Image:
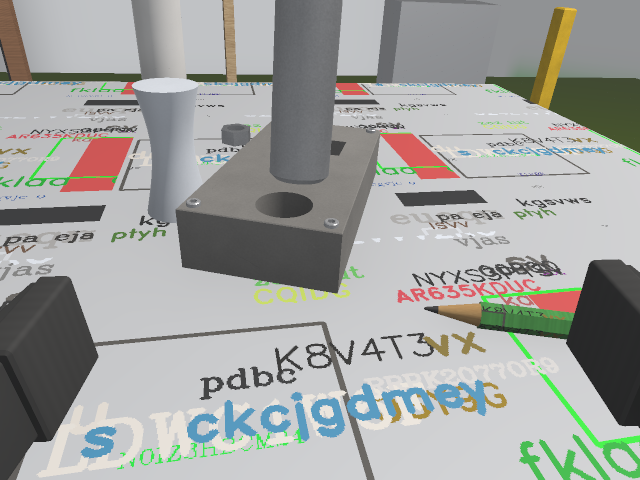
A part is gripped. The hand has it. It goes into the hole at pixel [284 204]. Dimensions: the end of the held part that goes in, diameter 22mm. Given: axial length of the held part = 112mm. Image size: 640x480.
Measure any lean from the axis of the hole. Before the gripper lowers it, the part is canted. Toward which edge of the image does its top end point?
Right
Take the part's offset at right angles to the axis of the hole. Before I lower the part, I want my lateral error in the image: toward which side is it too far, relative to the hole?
The right.
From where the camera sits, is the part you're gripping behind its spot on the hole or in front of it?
In front
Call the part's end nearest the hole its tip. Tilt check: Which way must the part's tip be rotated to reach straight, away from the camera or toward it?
The tip must be rotated 9° away from the camera.
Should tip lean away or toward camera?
away
